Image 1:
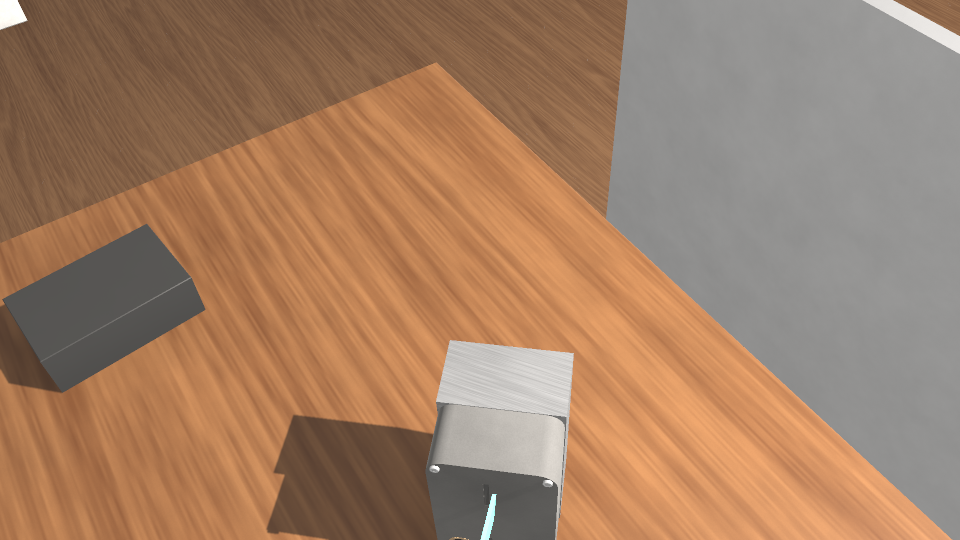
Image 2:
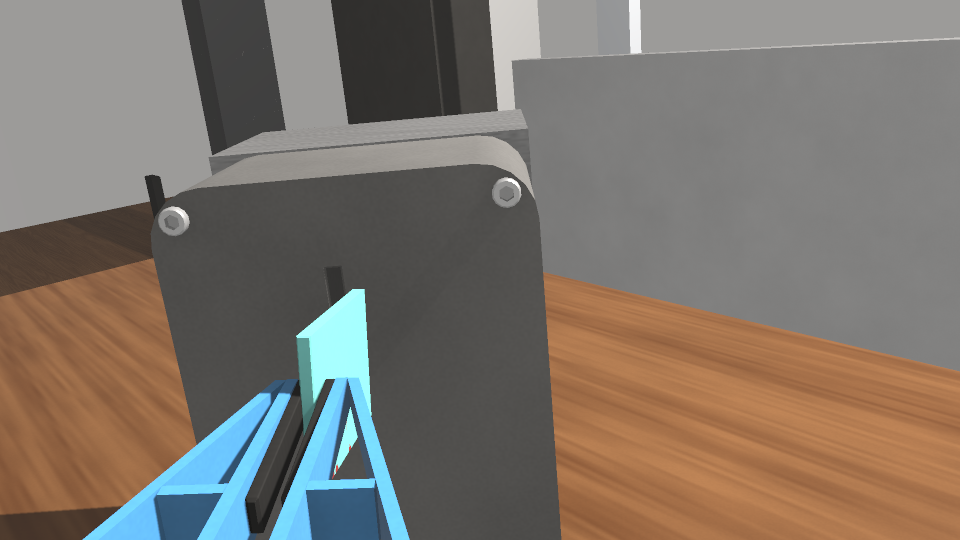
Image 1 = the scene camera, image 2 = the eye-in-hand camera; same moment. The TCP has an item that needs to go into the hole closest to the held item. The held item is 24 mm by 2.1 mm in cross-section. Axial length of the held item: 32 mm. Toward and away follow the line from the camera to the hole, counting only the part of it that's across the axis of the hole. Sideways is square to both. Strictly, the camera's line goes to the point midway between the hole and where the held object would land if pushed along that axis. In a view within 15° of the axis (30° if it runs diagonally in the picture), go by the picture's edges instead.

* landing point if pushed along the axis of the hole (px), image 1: [494, 498]
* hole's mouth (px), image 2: [342, 330]

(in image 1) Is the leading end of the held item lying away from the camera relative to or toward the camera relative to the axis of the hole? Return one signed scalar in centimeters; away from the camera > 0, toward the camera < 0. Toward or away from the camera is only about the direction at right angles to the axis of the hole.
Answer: 0.25

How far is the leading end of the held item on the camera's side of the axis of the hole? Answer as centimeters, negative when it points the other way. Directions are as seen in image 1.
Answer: -0.25
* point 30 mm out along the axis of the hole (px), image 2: [305, 406]
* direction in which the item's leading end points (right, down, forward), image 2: [0.09, -0.18, 0.98]
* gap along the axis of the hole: 0.45 cm
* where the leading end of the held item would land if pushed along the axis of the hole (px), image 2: [366, 342]
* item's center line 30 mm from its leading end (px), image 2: [313, 412]

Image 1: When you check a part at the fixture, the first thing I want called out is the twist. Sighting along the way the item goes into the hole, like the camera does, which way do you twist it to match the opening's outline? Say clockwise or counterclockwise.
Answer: counterclockwise
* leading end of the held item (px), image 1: [493, 506]
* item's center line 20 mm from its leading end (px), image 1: [485, 538]
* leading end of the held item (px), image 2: [362, 352]

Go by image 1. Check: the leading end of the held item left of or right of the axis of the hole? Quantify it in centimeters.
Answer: right, 0.45 cm
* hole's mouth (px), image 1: [486, 495]

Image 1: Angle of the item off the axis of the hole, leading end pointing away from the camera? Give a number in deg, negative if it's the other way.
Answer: 7

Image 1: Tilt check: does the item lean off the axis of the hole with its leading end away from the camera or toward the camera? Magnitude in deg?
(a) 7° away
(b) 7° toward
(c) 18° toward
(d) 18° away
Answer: a

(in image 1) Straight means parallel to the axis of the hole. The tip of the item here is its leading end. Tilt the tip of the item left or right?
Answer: Left

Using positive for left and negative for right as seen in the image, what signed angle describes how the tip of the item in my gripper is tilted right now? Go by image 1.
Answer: -4°
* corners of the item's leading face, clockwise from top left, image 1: [492, 493], [496, 494], [493, 519], [490, 518]
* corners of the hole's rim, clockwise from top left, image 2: [325, 268], [339, 267], [358, 388], [344, 389]

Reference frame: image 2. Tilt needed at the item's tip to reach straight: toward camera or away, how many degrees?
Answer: Toward, 5°

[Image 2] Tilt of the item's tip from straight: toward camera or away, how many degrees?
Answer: Away, 5°
